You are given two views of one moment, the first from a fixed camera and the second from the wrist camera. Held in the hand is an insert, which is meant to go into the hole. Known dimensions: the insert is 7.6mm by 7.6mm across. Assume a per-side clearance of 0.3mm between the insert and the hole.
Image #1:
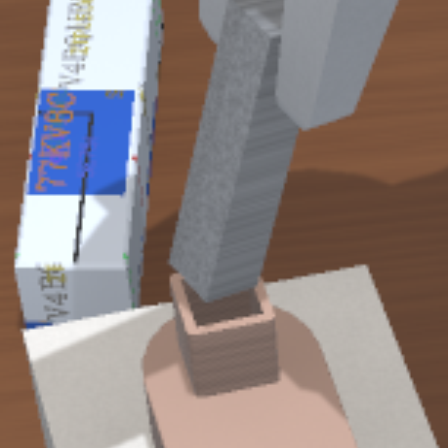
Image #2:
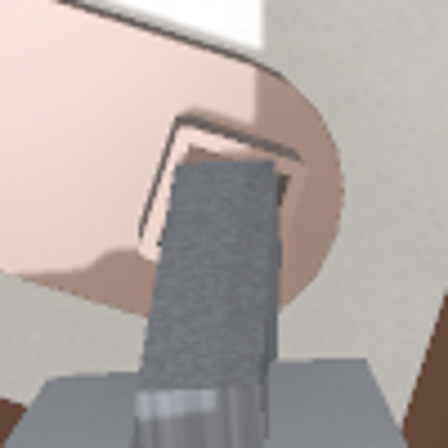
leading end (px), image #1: (213, 274)
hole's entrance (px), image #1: (221, 296)
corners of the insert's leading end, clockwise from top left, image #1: (168, 261), (220, 246), (257, 286), (206, 302)
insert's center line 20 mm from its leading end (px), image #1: (245, 144)
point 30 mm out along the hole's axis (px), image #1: (201, 106)
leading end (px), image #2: (228, 207)
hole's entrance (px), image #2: (223, 210)
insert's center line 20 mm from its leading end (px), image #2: (216, 317)
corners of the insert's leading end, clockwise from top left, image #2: (174, 163), (275, 158), (281, 251), (182, 257)
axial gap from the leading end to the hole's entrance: 4.1 mm
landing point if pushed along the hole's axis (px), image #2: (226, 201)
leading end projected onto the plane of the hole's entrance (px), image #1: (215, 298)

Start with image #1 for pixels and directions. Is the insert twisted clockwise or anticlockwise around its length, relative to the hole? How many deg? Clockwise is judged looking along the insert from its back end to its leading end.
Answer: 22° anticlockwise

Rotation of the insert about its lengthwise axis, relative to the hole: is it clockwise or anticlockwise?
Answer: anticlockwise

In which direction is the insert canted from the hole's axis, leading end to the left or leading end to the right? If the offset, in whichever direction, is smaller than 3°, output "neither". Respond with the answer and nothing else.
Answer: left

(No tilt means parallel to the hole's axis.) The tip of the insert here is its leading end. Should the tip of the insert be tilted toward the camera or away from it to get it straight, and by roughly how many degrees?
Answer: Away from the camera, 2°

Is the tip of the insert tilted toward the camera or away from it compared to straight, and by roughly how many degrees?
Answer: Toward the camera, 2°

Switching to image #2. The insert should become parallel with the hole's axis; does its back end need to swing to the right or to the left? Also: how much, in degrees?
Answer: 5° right

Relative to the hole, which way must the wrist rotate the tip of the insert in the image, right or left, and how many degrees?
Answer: Left, 5 degrees
